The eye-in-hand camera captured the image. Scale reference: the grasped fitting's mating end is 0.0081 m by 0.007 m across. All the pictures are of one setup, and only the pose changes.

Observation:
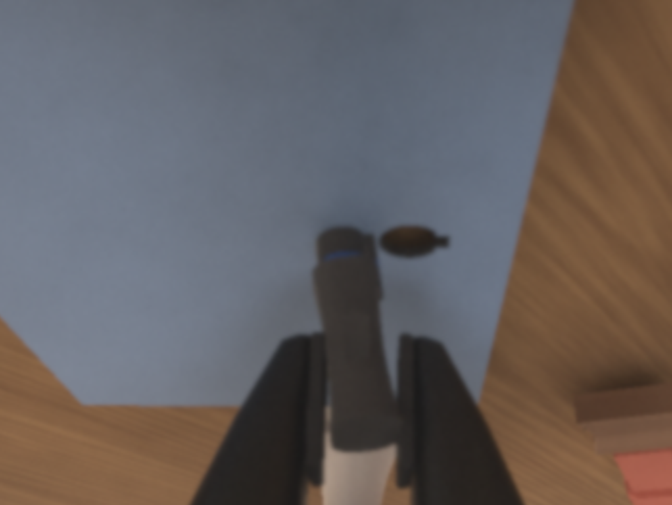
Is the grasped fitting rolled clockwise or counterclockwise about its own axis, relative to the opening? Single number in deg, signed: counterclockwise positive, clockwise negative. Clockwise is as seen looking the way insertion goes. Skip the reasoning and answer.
-2.0

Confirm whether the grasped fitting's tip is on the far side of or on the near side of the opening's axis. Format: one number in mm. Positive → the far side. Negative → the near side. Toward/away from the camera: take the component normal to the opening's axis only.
-1.6
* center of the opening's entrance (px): (409, 242)
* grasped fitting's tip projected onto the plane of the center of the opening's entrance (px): (340, 235)
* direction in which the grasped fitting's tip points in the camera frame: [-0.12, -0.89, 0.44]

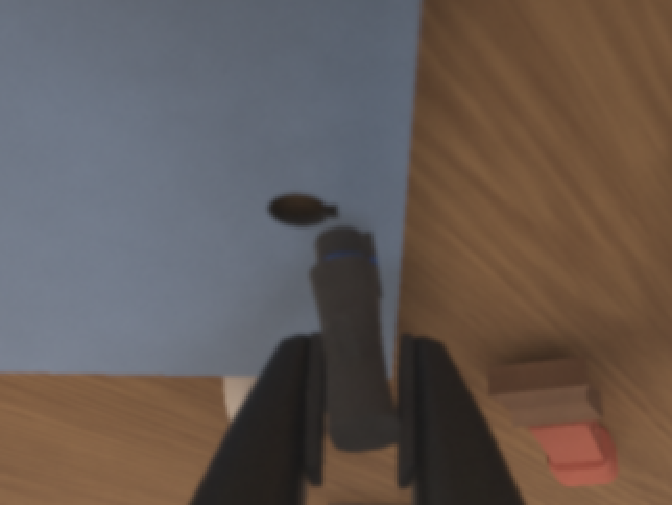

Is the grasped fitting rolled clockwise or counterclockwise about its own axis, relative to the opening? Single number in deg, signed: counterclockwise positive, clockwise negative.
7.5
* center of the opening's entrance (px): (298, 210)
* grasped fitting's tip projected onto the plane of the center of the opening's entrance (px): (340, 212)
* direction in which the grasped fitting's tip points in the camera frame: [-0.12, -0.89, 0.45]

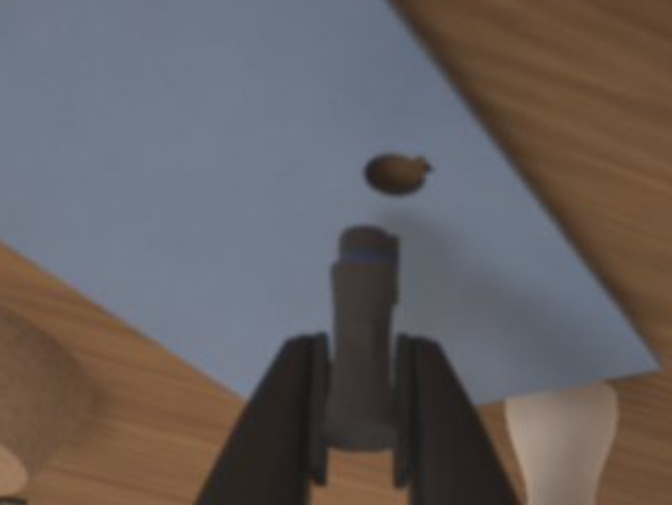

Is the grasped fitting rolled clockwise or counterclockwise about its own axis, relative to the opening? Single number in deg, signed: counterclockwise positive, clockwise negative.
-35.9

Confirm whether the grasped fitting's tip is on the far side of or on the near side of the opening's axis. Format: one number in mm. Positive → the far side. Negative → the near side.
3.2
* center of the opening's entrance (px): (394, 175)
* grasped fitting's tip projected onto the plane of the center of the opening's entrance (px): (372, 188)
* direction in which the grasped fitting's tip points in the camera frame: [0.02, -0.91, 0.40]

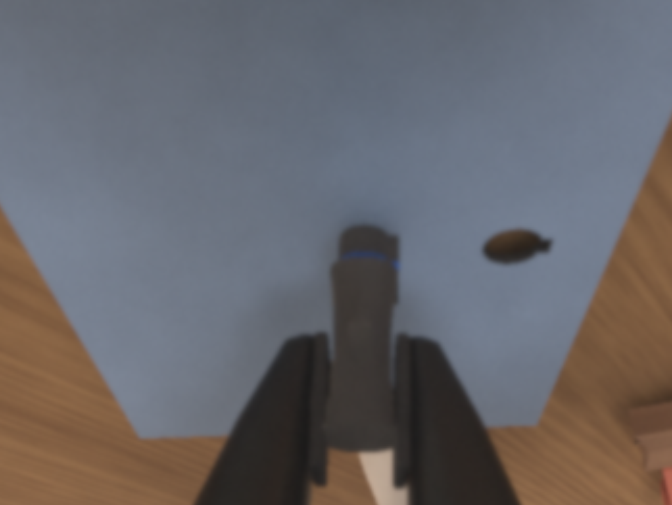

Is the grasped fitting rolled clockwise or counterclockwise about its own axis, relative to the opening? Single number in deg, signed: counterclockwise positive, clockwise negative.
0.0

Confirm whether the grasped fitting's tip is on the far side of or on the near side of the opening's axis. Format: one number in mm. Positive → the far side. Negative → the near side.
-8.1
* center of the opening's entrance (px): (512, 247)
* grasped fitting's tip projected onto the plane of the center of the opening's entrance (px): (364, 229)
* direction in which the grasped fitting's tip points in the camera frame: [0.02, -0.91, 0.40]

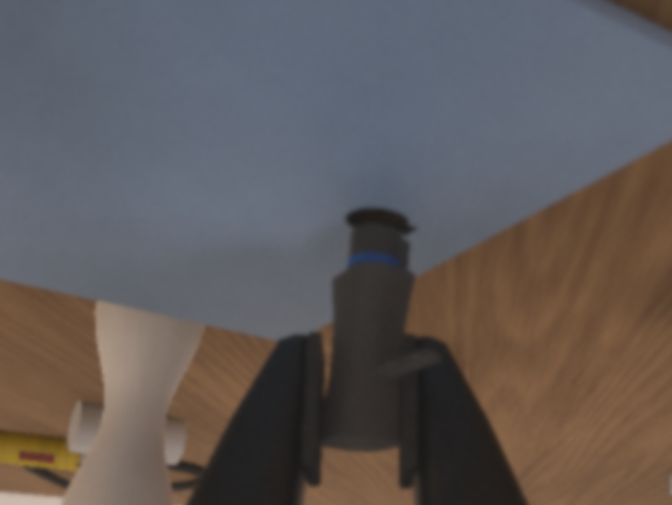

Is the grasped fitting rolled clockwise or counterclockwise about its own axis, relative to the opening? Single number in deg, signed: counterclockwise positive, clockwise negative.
0.0

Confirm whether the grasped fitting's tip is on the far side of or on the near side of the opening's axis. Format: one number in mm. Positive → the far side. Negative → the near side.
0.1
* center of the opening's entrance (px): (377, 221)
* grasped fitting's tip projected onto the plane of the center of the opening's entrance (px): (378, 222)
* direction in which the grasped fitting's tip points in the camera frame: [0.09, -0.95, 0.28]
